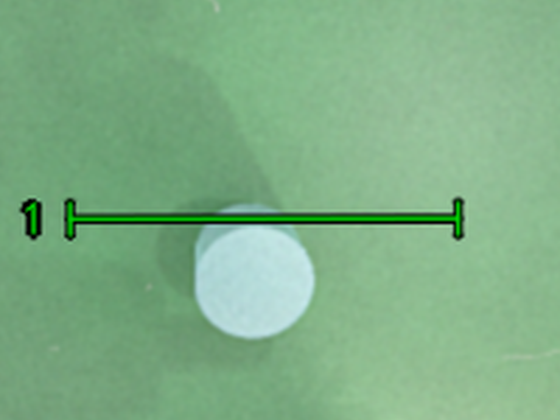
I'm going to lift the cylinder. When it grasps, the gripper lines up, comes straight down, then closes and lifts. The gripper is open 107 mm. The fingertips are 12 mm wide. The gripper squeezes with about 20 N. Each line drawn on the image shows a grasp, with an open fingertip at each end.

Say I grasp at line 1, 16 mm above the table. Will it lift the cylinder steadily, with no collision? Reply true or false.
false
